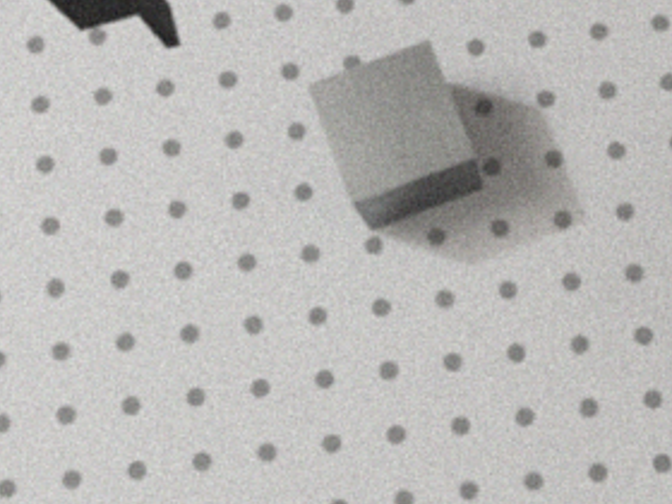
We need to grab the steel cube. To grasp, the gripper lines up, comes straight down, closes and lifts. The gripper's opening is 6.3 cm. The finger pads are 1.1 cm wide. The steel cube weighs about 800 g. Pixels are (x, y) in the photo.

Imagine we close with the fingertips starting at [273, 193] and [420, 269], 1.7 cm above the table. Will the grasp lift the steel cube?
No
